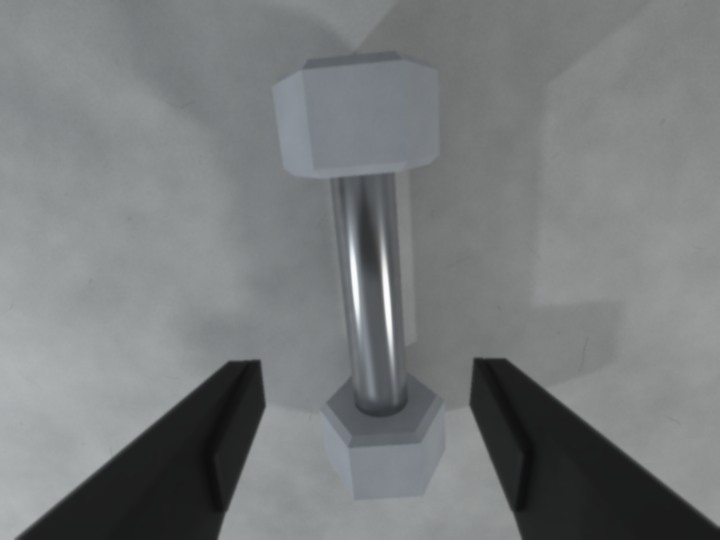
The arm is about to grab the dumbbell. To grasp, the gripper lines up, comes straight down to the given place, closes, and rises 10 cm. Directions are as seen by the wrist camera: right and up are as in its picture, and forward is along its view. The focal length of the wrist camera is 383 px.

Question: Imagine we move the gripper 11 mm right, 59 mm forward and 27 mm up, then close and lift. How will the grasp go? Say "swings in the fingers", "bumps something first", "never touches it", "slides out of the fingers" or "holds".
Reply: holds

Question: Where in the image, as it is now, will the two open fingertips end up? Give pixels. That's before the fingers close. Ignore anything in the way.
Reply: (325, 276) and (455, 275)
